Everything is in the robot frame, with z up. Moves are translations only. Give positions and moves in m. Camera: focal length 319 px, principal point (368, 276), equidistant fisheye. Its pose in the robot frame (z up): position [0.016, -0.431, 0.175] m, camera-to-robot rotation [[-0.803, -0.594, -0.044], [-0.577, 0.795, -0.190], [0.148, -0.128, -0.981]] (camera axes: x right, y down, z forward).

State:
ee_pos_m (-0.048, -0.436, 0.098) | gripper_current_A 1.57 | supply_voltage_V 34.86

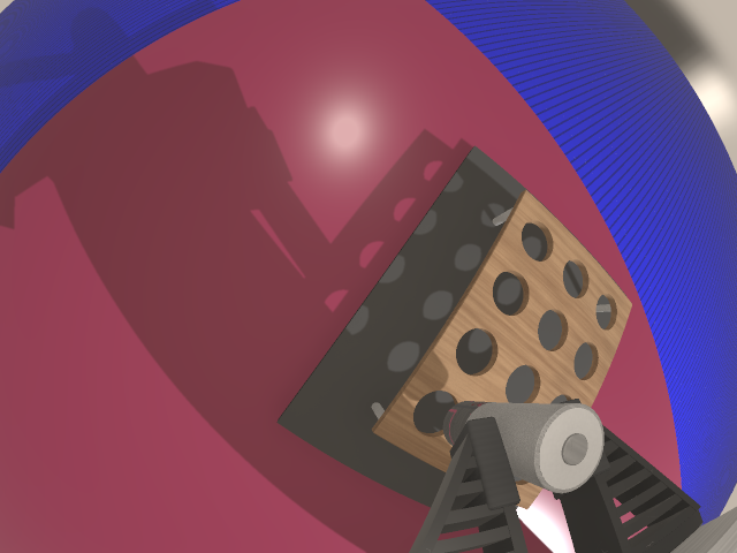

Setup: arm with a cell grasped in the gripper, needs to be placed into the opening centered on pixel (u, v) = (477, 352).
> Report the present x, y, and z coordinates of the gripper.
(-0.048, -0.436, 0.098)
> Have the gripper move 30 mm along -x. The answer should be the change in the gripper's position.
(-0.030, 0.000, 0.000)
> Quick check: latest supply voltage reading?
34.86 V
